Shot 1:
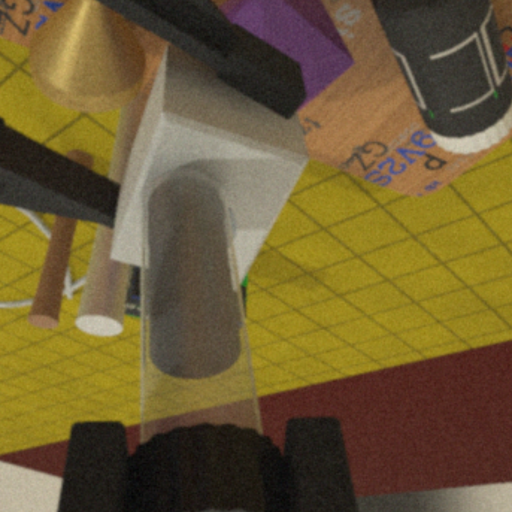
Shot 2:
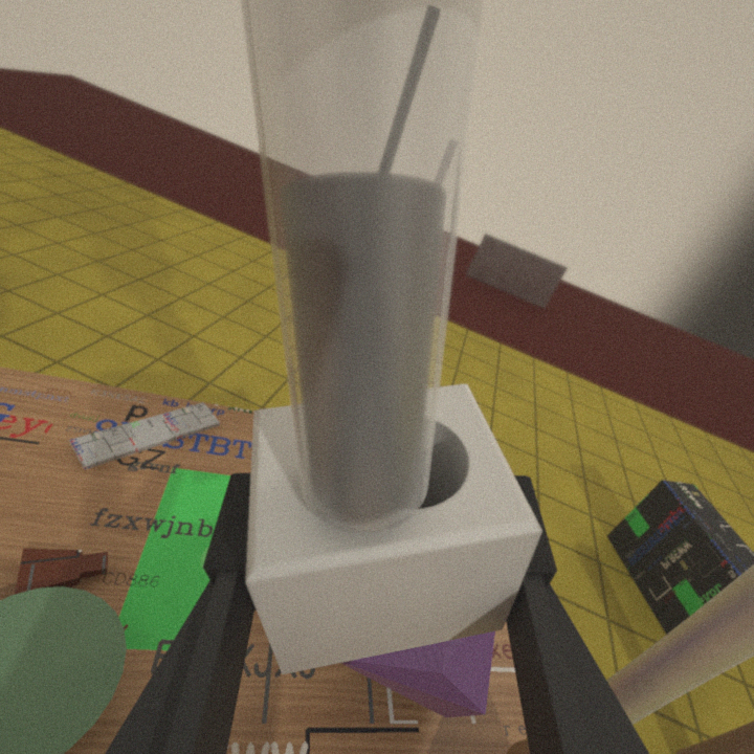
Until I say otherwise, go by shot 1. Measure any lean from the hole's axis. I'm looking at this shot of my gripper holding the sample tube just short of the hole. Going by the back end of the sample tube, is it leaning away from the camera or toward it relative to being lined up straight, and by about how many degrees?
Away from the camera, 3°

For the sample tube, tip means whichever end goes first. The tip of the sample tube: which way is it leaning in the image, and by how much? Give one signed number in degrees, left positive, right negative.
3°

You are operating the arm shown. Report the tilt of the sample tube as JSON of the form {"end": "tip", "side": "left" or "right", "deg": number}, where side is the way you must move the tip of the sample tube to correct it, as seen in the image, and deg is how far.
{"end": "tip", "side": "right", "deg": 3}

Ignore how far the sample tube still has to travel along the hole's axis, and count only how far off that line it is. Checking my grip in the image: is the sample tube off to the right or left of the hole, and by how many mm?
Left, 2.1 mm

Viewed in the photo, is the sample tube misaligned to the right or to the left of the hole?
Left

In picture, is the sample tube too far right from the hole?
No

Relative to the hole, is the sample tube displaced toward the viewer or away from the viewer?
Toward the viewer
